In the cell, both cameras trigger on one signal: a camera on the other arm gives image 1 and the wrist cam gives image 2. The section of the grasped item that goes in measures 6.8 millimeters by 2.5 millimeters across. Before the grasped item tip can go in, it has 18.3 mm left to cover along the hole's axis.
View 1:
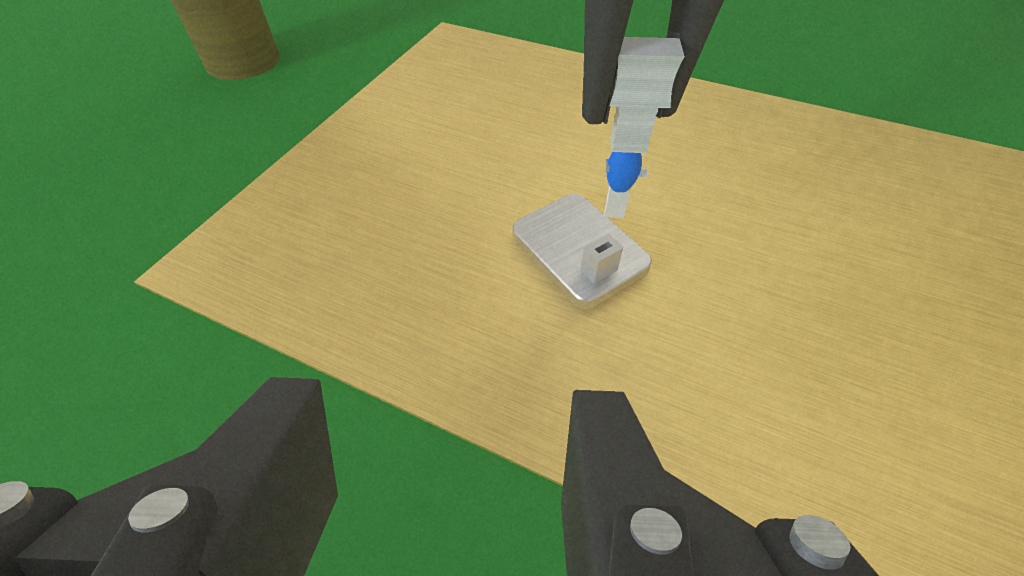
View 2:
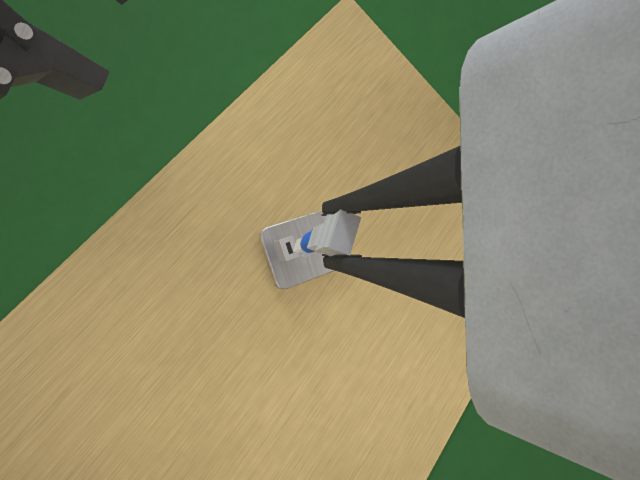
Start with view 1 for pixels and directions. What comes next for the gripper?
Turn the grasped item 39° counterclockwise, as seen from its back end. Move the grasped item 1 mm left and 1 mm away from the camera. Then guide it straight in.

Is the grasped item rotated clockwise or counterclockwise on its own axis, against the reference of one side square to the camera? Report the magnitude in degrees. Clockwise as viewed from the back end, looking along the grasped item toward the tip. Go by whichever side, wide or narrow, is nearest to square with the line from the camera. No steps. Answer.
counterclockwise, 11°

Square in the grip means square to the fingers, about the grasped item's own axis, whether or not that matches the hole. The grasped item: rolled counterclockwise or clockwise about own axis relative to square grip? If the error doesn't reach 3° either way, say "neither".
clockwise
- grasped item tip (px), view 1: (613, 215)
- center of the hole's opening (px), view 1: (603, 247)
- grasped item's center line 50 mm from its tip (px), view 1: (641, 84)
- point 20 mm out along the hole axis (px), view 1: (611, 209)
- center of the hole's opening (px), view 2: (289, 248)
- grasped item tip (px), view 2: (296, 246)
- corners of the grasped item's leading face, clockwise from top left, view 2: (296, 239), (301, 241), (297, 252), (292, 251)
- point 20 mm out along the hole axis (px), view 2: (300, 244)
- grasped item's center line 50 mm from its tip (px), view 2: (334, 235)
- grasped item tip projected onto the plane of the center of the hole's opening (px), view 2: (286, 249)
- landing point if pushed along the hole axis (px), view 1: (606, 249)

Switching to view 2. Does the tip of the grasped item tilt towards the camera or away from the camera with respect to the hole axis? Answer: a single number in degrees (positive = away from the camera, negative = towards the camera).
0
